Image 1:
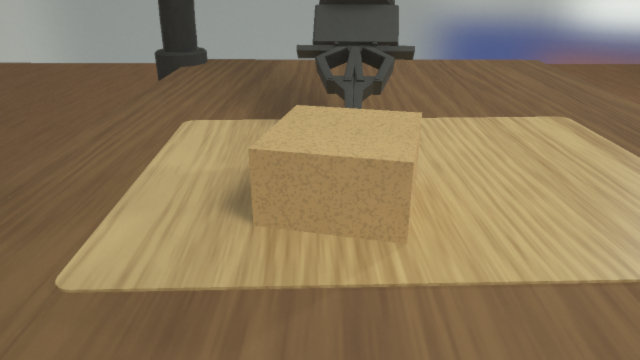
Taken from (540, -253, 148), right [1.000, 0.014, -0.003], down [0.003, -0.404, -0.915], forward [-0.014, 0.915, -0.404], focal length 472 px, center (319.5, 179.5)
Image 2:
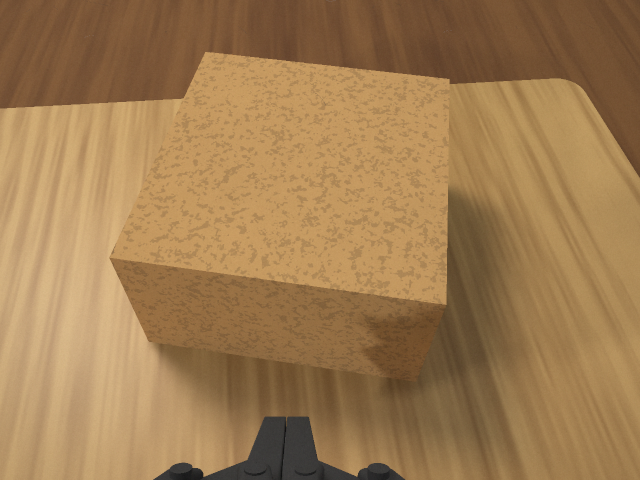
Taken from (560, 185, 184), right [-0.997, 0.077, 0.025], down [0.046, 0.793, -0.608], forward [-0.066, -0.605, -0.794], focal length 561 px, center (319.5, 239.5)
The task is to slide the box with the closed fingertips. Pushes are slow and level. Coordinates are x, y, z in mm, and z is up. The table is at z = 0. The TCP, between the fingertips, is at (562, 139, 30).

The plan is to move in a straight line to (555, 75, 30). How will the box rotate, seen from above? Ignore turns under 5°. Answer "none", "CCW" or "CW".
none

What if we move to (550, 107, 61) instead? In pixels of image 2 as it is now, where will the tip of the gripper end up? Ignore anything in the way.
(326, 287)

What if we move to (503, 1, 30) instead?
(413, 111)
